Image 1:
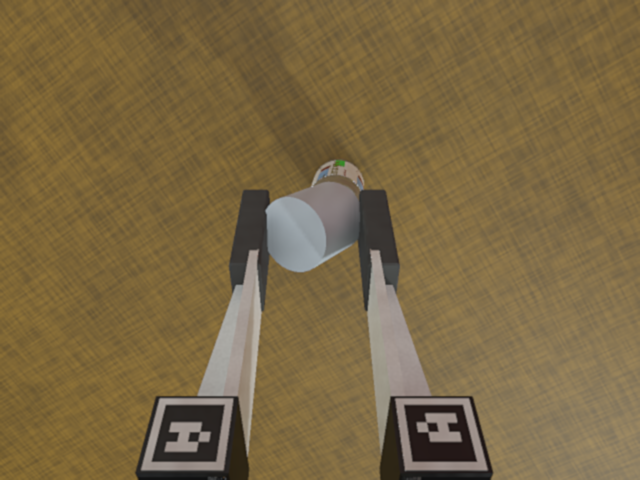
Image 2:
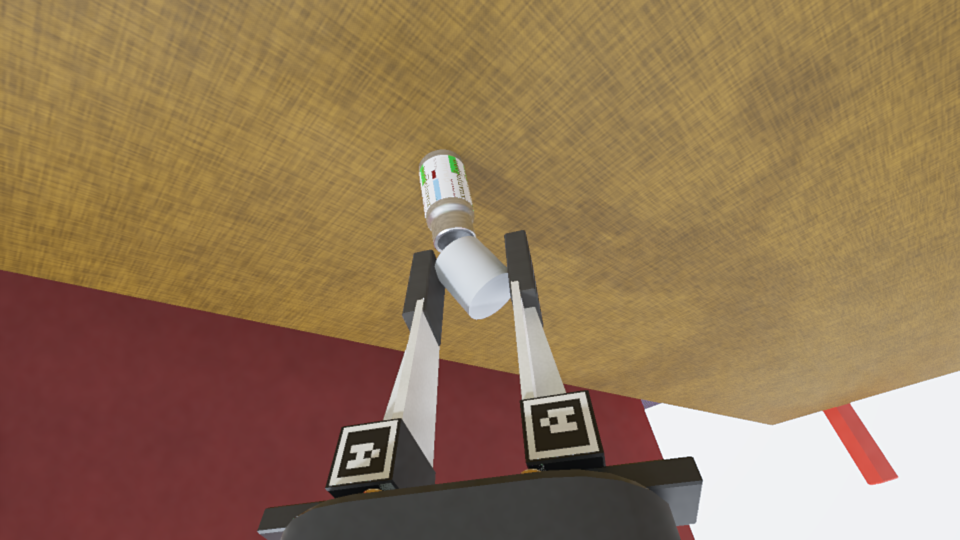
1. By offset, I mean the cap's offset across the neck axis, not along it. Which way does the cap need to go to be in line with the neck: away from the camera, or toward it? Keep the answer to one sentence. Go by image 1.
It needs to go away from the camera.
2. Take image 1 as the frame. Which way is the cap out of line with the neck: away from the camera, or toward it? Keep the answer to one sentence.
It is out of line toward the camera.
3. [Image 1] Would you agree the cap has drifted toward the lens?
Yes
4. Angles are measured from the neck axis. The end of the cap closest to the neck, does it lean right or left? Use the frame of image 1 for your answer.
It leans right.
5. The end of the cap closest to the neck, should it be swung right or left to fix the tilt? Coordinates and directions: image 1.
It should be swung left.
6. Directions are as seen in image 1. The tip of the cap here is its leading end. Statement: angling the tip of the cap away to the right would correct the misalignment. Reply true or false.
false
